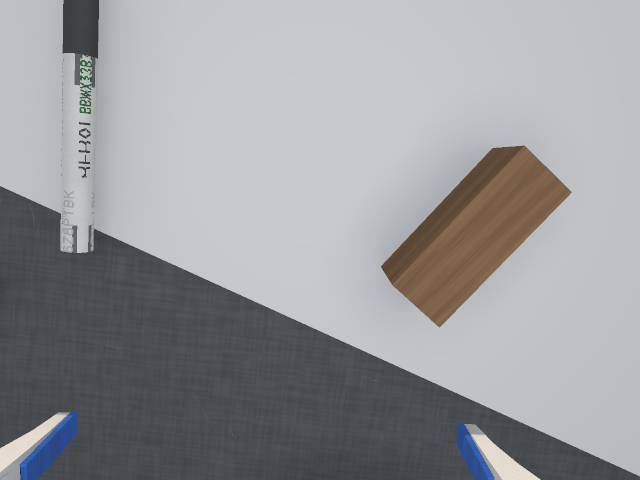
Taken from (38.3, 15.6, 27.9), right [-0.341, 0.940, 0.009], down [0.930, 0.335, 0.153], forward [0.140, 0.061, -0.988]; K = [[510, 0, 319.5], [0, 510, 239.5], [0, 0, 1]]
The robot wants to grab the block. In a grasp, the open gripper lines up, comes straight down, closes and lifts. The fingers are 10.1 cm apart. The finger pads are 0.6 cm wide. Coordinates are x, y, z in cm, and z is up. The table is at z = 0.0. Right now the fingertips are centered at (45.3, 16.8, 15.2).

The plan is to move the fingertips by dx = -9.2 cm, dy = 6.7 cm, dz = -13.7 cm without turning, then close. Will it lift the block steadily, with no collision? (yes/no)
no

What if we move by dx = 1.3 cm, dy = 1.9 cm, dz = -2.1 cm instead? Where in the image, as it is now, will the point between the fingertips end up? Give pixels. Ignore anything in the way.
(317, 446)

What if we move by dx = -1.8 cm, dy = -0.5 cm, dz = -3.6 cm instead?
(282, 319)

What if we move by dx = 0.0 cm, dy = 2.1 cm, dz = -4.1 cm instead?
(335, 385)

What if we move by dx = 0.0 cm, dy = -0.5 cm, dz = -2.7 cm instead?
(262, 379)

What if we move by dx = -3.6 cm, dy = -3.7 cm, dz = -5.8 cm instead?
(219, 227)
